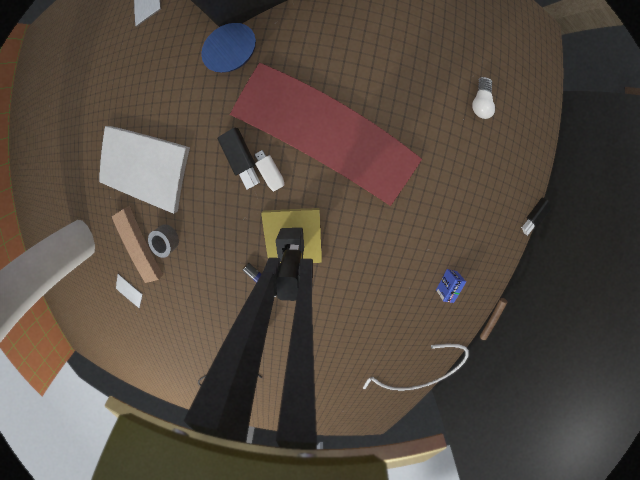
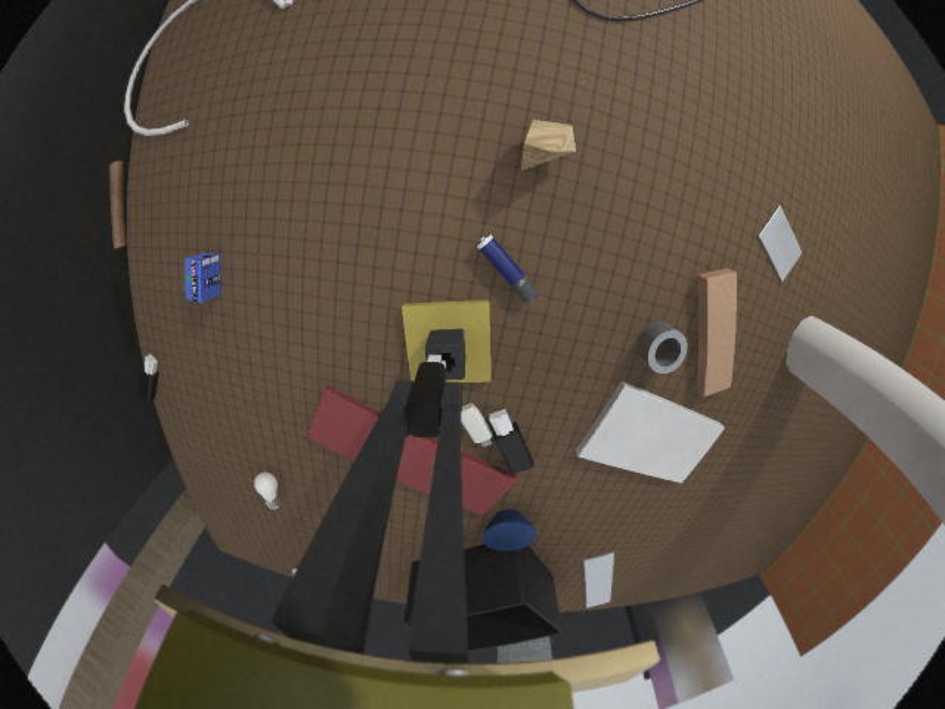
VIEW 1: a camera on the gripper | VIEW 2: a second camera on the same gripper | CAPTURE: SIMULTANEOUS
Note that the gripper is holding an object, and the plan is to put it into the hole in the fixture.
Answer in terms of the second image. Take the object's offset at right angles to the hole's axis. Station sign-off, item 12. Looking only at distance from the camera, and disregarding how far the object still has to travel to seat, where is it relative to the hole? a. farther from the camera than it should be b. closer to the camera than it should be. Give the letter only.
a

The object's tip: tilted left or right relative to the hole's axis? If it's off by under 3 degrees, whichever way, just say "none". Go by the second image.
none

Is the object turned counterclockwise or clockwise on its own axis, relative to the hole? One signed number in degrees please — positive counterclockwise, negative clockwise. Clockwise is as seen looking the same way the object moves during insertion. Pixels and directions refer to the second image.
-4

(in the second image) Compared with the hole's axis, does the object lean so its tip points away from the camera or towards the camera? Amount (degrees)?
0 degrees
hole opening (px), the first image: [289, 250]
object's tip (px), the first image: [295, 251]
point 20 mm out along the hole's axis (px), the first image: [285, 262]
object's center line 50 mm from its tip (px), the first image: [287, 287]
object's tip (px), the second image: [435, 364]
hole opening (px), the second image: [445, 363]
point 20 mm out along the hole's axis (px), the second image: [442, 380]
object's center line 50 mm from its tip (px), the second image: [423, 417]
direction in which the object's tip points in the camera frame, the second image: [0.00, -0.41, 0.91]
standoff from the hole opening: 1 mm
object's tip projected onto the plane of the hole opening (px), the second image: [435, 363]
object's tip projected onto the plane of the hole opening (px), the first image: [295, 250]

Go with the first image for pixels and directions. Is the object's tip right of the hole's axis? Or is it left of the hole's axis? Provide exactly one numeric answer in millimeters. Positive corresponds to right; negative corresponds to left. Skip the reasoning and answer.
+5

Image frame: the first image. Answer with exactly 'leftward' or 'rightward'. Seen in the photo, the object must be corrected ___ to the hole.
leftward
